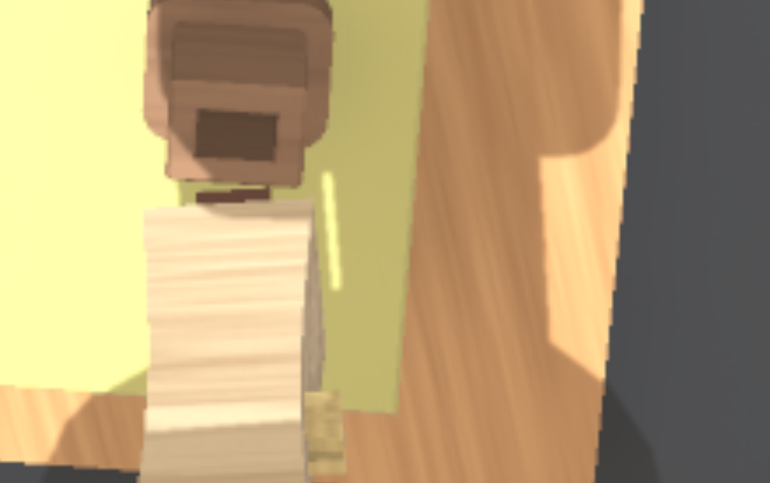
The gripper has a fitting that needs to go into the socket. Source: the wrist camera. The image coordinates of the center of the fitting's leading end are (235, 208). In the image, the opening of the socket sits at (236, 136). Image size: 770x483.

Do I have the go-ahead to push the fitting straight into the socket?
Not yet. Turn the fitting 8° clockwise, as seen from its tail end. Then push it straight in.
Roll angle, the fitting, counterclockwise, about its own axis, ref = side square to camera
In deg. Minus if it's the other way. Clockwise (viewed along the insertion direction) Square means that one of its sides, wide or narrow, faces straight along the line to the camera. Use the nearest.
6
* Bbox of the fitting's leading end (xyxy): [196, 186, 274, 231]
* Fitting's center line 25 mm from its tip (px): (231, 420)
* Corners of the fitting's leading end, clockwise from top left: (196, 190), (270, 186), (274, 226), (200, 231)
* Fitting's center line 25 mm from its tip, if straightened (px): (231, 420)
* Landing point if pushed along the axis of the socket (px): (237, 137)
